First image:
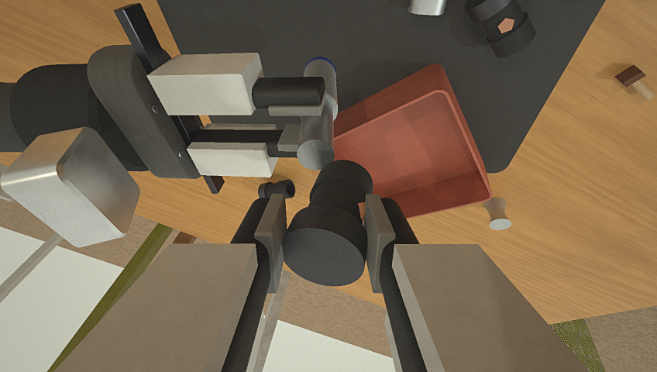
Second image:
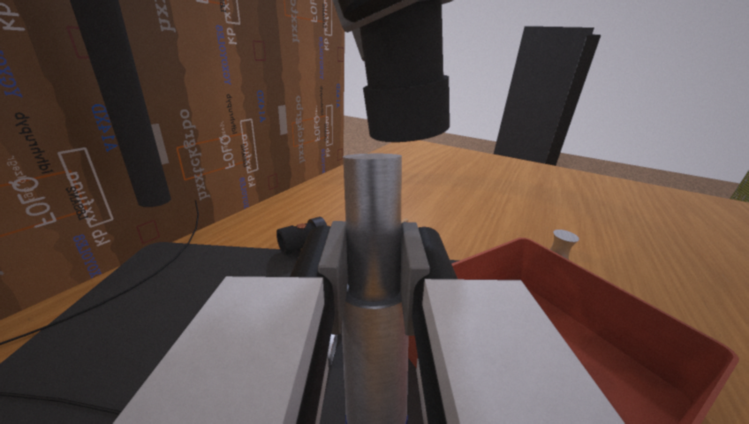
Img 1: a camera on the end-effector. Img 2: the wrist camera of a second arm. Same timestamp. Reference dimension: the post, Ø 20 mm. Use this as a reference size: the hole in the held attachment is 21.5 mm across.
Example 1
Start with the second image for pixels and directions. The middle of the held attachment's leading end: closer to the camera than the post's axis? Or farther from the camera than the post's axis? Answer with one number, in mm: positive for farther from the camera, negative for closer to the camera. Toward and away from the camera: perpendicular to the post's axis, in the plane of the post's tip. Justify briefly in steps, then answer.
The second image: leading end at (409, 130), post at (372, 156)
The first image: leading end at (345, 183), post at (315, 155)
Let g be the gap along the axis, d the offset away from the second image's camera, and s the offset to the right in the second image
s ≈ 13.1 mm
In the second image it looks 9.5 mm out along the axis: 1.0 g + 0.1 d - 0.01 s = 9.5
In the first image it looks 16.7 mm across the axis (right is positive): 1.0 d + 0.09 s = 16.7
Solving: g = 8.1 mm, d = 15.5 mm
Answer: 15.5
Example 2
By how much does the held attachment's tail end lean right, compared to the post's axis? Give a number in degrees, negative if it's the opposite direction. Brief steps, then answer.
Leading end at (409, 130)
30 mm back along its center line: (401, 40)
If it were straight, that would be at (410, 42)
The difference has a component of 9.6 px left
At about 2.93 px/mm, that's 9.6 / 2.93 = 3.3 mm
Its tail end leans asin(3.3 / 30) = 6° that way, so its leading end points right
Answer: -6
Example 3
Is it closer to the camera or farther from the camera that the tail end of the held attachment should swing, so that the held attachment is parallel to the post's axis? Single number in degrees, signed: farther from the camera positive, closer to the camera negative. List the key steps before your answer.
If it were straight, the held attachment would be seen about 89° from end-on
It's seen about 75° from end-on
Its tail end leans 89 - 75 = 14° closer to the camera, so its leading end points farther from the camera
Answer: 14
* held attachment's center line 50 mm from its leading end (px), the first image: (322, 256)
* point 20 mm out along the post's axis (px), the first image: (314, 180)
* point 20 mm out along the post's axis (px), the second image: (371, 93)
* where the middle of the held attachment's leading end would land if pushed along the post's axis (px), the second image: (408, 151)
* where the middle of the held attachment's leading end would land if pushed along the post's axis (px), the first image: (344, 173)
